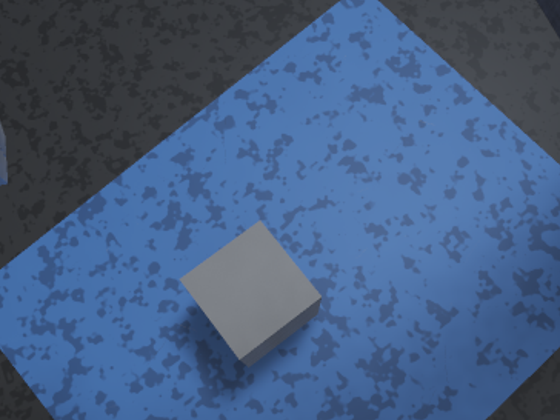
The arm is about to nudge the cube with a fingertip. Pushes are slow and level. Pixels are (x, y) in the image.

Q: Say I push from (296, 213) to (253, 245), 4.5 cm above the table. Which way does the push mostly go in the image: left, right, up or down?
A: left

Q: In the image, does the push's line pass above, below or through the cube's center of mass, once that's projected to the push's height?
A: Above it

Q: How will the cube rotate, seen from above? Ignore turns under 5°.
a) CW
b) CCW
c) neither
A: b
